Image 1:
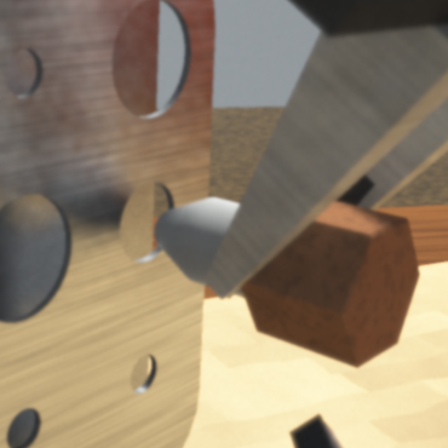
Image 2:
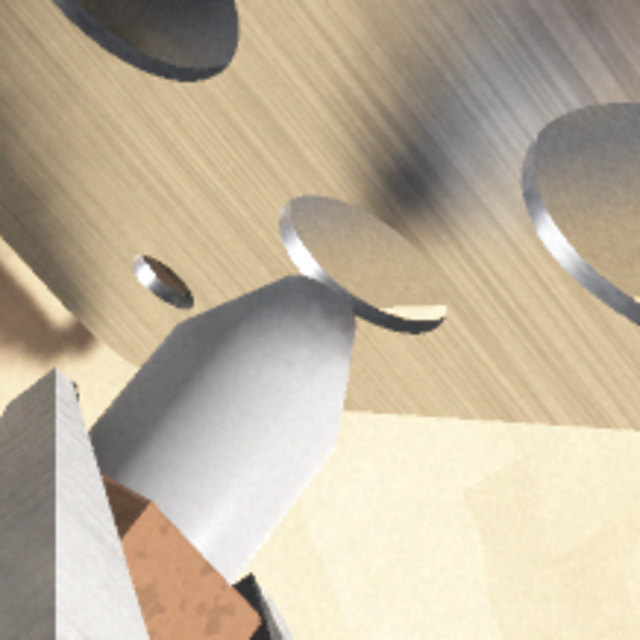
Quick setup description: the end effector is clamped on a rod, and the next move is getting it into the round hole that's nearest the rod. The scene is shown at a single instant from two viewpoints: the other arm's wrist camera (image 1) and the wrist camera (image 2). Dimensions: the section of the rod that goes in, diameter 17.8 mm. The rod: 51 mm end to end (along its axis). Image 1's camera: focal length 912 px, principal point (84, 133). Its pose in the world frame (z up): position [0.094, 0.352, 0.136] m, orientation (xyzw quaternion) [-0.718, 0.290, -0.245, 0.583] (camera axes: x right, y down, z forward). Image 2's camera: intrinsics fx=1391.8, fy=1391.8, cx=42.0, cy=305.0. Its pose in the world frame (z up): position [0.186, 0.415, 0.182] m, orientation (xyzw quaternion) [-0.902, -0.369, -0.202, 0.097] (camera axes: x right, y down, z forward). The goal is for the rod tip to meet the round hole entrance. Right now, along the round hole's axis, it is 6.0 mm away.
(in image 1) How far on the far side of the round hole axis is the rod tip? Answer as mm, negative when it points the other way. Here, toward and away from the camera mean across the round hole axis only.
-0.9
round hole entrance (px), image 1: (148, 221)
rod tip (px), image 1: (166, 228)
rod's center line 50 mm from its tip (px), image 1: (382, 292)
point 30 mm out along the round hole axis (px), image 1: (262, 255)
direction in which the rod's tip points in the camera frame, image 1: [-0.70, -0.15, 0.70]
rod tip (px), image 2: (319, 304)
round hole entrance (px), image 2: (360, 266)
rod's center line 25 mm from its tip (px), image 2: (156, 509)
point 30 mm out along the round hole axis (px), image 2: (168, 508)
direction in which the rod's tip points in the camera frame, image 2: [0.63, -0.71, 0.32]
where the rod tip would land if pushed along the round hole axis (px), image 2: (355, 259)
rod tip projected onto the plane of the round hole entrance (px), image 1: (145, 222)
